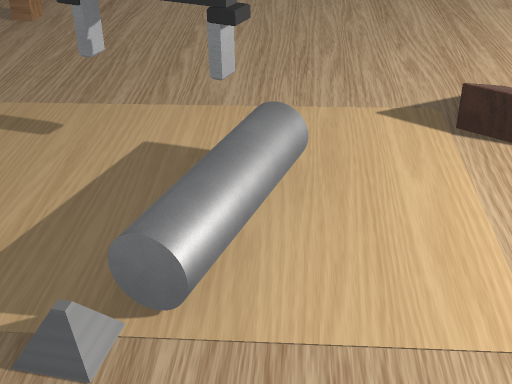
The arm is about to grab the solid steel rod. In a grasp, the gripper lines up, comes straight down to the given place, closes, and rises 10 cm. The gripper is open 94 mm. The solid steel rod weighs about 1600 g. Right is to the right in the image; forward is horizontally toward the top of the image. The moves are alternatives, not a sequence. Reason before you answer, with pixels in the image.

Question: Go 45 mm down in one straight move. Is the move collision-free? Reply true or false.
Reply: Path of the gripper's tip: (154, 65) to (160, 127)
Height above the table: 53 mm to 8 mm
Nothing is in the way.
Answer: true

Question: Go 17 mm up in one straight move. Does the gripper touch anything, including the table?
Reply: Path of the gripper's tip: (154, 65) to (152, 40)
Height above the table: 53 mm to 70 mm
Nothing is in the way.
Answer: No.
